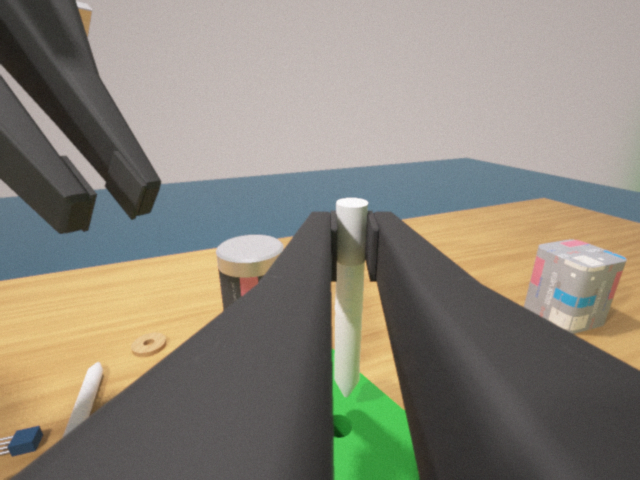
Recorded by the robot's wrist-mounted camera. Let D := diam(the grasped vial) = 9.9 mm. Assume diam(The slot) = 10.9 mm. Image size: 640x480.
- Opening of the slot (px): (338, 425)
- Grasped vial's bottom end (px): (346, 394)
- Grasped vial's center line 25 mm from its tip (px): (347, 344)
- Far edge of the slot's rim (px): (338, 414)
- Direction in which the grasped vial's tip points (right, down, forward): [0.00, 0.93, 0.38]
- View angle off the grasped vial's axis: 44.6°
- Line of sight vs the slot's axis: 40.5°
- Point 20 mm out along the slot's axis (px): (339, 386)
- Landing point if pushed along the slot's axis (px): (345, 410)
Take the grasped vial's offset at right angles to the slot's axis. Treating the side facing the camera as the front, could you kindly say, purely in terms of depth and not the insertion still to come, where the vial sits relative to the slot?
Behind it
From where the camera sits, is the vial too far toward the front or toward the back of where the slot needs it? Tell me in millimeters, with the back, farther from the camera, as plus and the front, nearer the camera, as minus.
+7.7 mm
